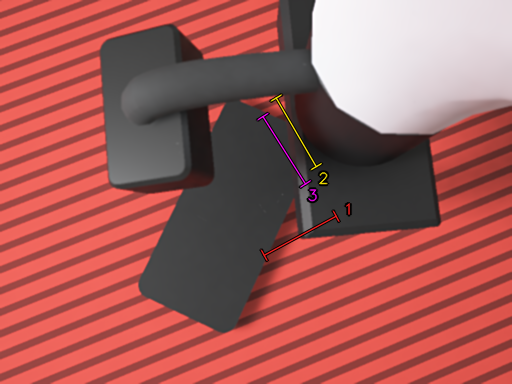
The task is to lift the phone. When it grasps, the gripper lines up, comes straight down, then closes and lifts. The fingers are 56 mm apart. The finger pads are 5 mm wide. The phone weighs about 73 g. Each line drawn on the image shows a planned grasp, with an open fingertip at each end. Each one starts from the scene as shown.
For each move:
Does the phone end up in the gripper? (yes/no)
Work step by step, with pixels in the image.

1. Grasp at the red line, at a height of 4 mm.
Open fingertips: [264, 255] and [336, 216]
Way in: a finger hits the phone at [263, 253].
Answer: no

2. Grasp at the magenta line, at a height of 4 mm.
Open fingertips: [262, 116] and [305, 183]
Way in: a finger hits the phone at [265, 113].
Answer: no
